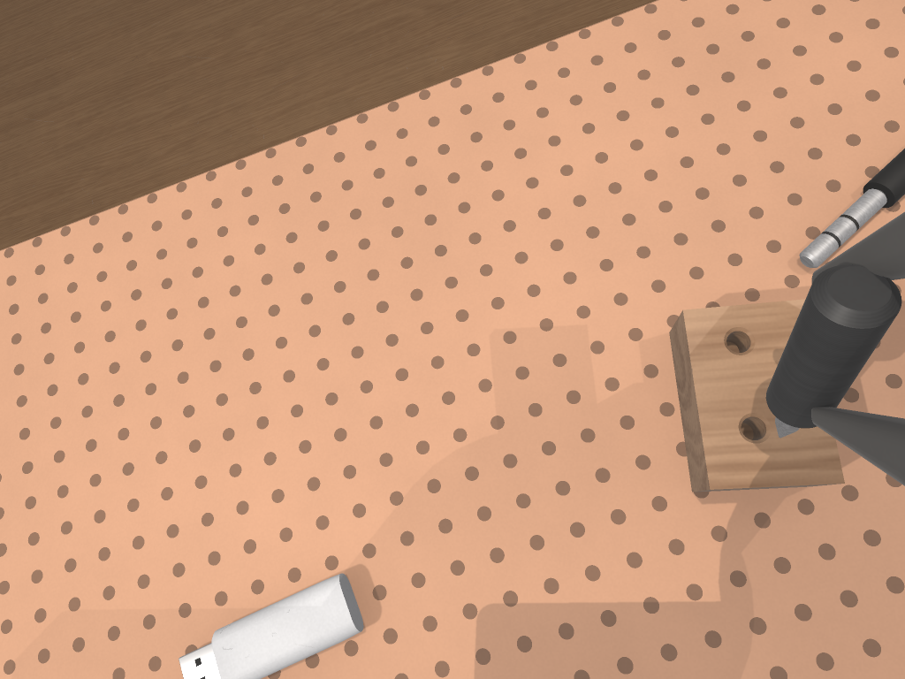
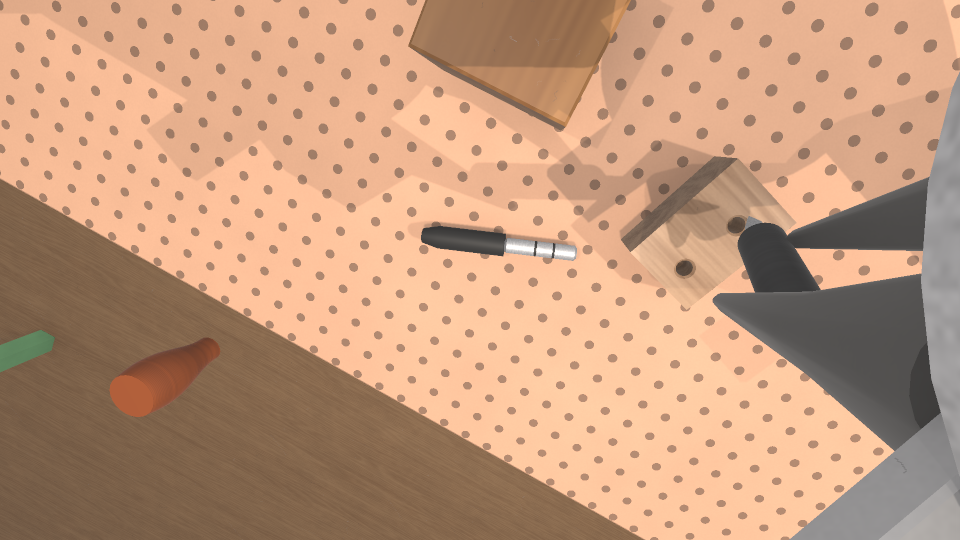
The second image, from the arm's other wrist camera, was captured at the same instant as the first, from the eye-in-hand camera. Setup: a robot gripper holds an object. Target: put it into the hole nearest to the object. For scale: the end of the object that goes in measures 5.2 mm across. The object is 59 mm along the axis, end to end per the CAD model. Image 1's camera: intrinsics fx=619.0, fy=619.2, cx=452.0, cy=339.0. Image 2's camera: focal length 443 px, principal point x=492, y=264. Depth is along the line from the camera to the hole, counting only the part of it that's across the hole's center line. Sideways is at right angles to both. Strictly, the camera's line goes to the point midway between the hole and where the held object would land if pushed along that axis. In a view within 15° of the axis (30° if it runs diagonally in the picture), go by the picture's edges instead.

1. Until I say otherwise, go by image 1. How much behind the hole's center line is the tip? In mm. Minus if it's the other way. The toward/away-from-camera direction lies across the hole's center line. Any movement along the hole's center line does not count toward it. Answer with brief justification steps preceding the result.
Image 1: tip at x=780, y=436, hole at x=754, y=428
Image 2: tip at x=749, y=217, hole at x=737, y=225
Let g be the gap along the axis, d the offset away from image 1's camera, and s the offset downward in image 1
s ≈ 3.9 mm
In image 1 it looks 4.1 mm out along the axis: 0.3 g + 0.95 d - 0.04 s = 4.1
In image 2 it looks 1.8 mm out along the axis: 0.41 g - 0.91 d + 0.06 s = 1.8
Solving: g = 8.1 mm, d = 1.9 mm
Answer: +1.9
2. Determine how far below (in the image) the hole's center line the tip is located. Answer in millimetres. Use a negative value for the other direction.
+3.9
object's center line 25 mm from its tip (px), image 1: x=806, y=387
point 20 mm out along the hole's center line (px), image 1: x=781, y=416
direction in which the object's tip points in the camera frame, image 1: [0.22, 0.53, 0.82]
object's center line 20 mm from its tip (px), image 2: x=762, y=244
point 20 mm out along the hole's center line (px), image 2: x=764, y=237
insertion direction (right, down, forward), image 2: [0.11, -0.27, 0.96]
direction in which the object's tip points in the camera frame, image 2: [0.28, -0.49, 0.83]
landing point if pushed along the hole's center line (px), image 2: x=739, y=213
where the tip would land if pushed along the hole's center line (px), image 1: x=769, y=440
